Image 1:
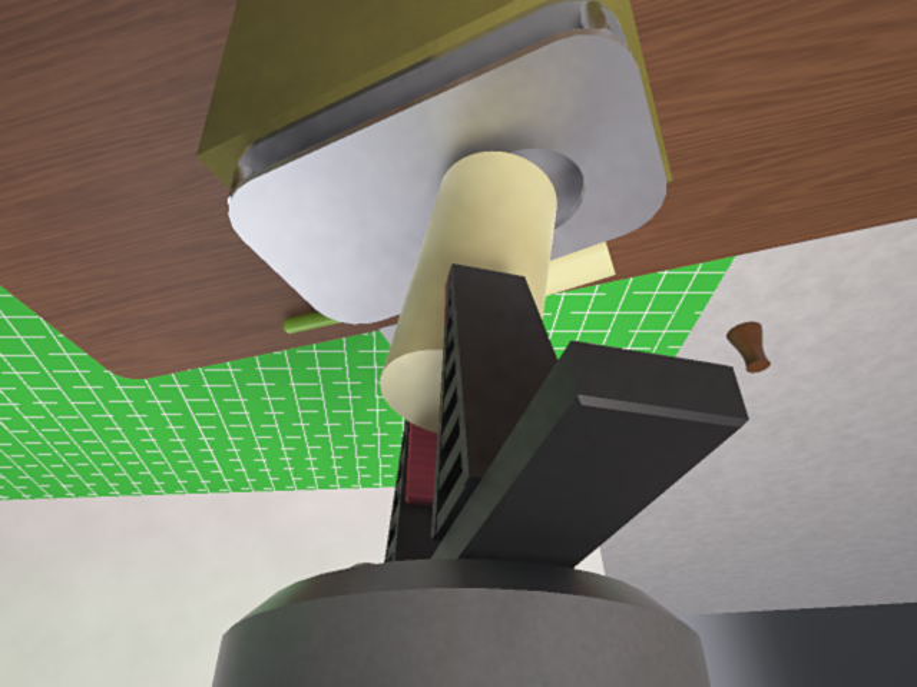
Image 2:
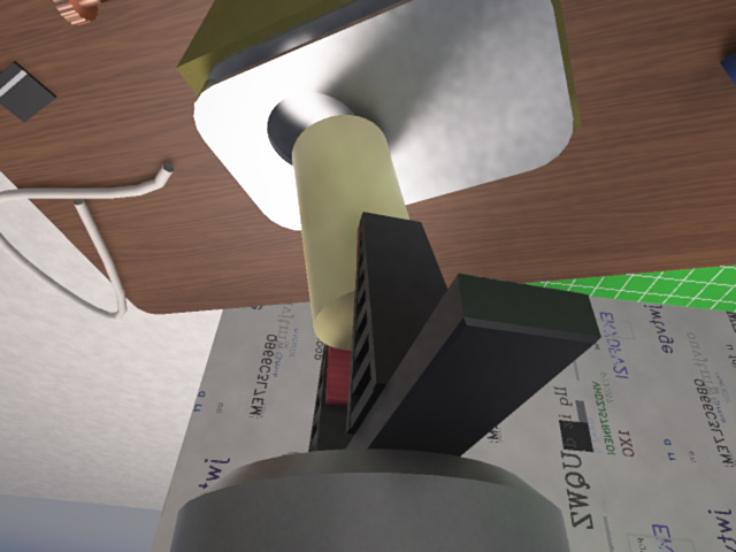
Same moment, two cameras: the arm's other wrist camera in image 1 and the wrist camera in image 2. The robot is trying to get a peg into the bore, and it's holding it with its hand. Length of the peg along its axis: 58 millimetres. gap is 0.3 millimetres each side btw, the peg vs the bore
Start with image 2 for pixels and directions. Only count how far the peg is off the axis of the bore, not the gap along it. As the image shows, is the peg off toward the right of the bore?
Yes
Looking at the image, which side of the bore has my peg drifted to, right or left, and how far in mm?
Right, 8.4 mm
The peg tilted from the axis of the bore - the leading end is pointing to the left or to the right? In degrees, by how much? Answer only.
Left, 14 degrees
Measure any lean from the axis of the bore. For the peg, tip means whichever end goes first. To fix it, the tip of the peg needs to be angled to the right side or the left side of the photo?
It needs to be angled to the right side.
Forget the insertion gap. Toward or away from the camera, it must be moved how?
Toward the camera
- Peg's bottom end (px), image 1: [497, 202]
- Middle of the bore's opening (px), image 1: [526, 196]
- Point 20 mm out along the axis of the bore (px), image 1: [538, 255]
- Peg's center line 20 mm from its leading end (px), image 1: [484, 259]
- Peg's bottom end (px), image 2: [340, 155]
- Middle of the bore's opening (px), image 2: [315, 136]
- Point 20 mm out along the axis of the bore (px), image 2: [304, 180]
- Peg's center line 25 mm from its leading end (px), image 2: [353, 217]
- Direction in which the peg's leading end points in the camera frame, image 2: [-0.17, -0.80, 0.58]
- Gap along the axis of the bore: 4.8 mm
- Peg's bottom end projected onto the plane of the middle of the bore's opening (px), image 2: [342, 145]
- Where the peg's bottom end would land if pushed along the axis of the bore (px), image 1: [495, 189]
